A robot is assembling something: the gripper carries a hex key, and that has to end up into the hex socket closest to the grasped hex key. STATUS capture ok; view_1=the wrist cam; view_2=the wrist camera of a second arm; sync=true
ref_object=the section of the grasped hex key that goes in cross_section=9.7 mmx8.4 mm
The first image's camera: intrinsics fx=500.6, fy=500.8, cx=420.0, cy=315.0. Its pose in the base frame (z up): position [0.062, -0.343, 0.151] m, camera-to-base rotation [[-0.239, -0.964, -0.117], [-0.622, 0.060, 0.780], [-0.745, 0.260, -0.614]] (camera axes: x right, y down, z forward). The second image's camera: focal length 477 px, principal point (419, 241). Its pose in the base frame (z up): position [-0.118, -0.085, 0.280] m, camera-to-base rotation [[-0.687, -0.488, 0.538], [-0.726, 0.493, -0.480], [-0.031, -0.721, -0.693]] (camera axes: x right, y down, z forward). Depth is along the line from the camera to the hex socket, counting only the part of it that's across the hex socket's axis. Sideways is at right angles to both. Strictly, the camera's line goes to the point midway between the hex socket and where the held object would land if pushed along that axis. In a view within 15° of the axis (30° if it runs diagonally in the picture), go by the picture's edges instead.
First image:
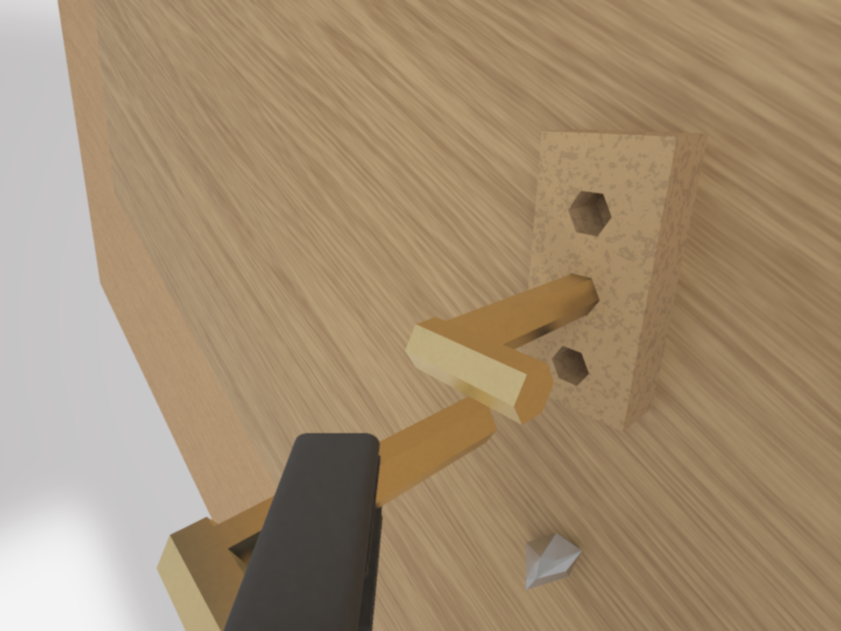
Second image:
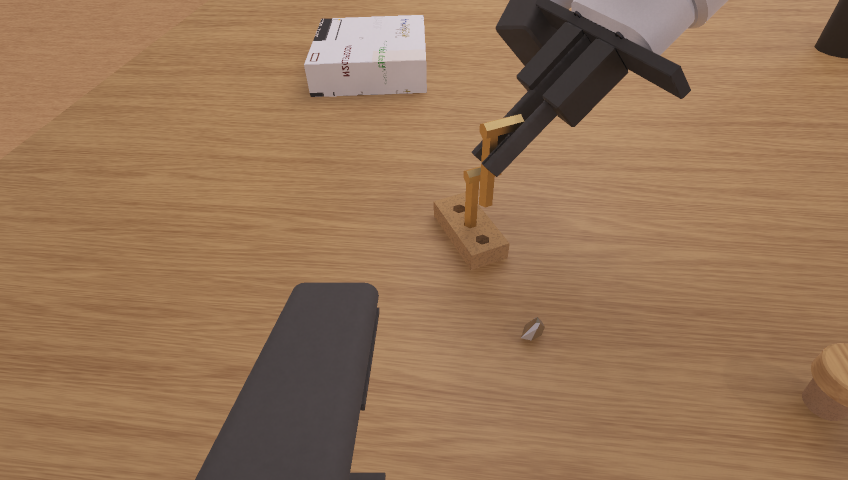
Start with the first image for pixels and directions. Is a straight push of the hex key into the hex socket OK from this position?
Yes. It's lined up and straight, so guide it straight in.
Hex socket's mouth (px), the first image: (569, 365)
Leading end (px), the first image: (479, 417)
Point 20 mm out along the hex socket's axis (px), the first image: (516, 396)
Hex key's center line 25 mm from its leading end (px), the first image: (377, 475)
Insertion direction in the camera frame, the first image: [0.75, -0.26, 0.61]
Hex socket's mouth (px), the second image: (482, 239)
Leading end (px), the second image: (485, 203)
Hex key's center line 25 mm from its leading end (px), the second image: (487, 170)
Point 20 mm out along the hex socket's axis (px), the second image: (484, 217)
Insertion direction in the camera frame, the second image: [0.03, 0.72, 0.69]
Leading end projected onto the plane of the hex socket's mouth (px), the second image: (482, 239)
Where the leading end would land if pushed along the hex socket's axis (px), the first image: (570, 366)
